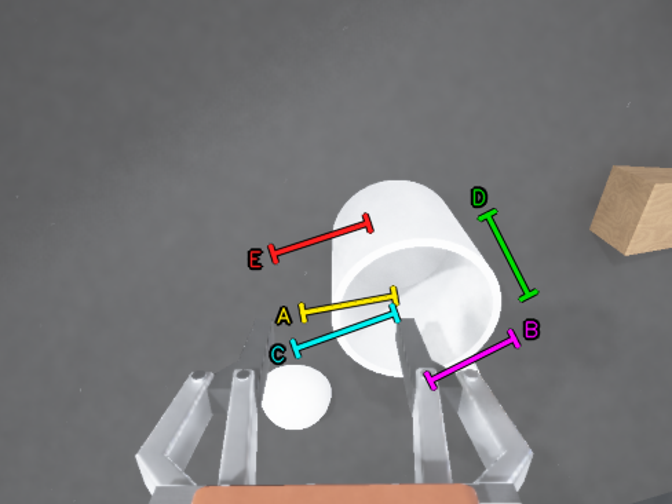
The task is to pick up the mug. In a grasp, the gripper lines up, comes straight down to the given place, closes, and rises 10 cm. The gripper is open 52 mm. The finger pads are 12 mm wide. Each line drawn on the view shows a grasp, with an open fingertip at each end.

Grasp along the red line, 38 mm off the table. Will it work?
No.
